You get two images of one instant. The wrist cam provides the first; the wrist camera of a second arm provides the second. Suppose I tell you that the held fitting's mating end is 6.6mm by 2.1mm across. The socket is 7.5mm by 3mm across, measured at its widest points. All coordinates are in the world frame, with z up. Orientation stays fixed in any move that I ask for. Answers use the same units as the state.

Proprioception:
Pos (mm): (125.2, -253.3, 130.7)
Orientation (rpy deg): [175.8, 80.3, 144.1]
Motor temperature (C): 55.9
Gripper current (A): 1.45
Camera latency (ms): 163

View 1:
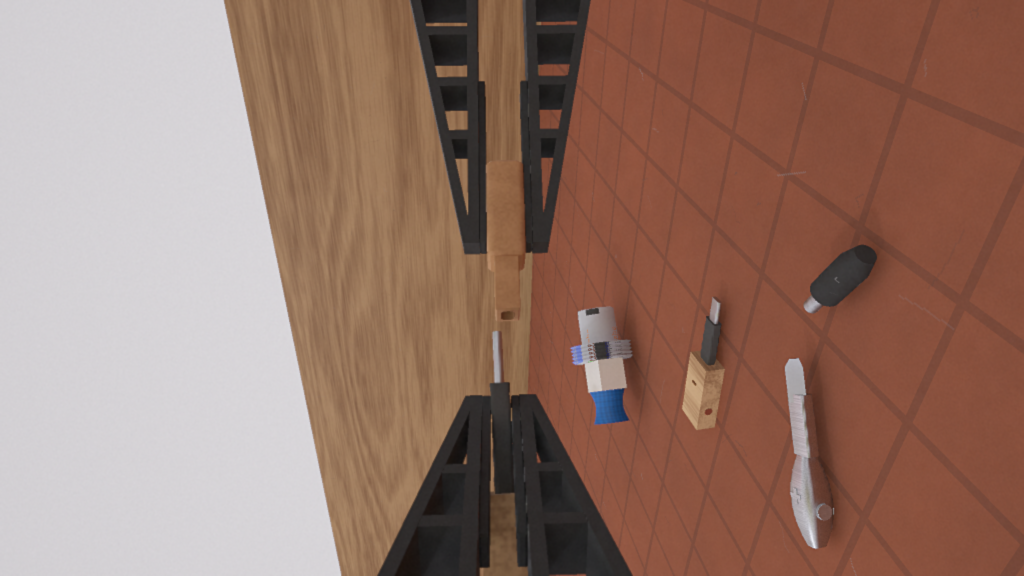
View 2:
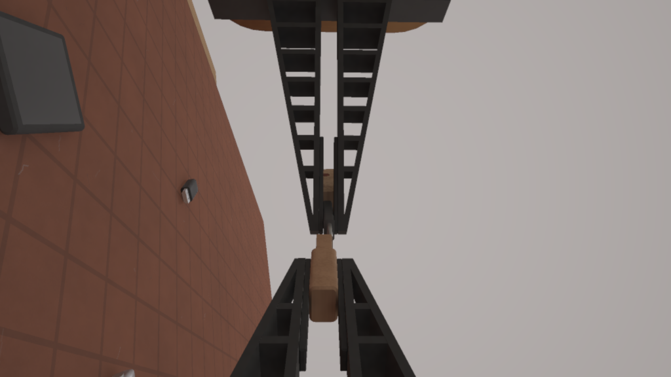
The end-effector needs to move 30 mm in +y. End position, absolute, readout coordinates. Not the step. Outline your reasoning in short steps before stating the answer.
Now at (125.2, -253.3, 130.7)
Move by (0.0, 30.0, 0.0)
x: 125.2 + 0.0 = 125.2
y: -253.3 + 30.0 = -223.3
z: 130.7 + 0.0 = 130.7
=> (125.2, -223.3, 130.7)
